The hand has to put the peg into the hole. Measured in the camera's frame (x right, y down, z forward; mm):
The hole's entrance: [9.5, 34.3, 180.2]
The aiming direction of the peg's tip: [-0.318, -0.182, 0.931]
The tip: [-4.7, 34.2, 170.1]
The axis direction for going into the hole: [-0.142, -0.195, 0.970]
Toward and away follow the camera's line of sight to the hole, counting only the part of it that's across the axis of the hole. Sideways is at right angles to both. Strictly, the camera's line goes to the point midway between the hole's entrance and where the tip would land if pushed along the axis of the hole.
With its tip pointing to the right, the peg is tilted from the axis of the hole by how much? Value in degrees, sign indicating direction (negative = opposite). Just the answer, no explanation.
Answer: -10
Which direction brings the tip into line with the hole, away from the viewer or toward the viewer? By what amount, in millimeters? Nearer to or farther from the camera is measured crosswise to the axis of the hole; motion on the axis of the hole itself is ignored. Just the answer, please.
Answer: 7.4 mm away
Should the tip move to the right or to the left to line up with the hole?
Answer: Right
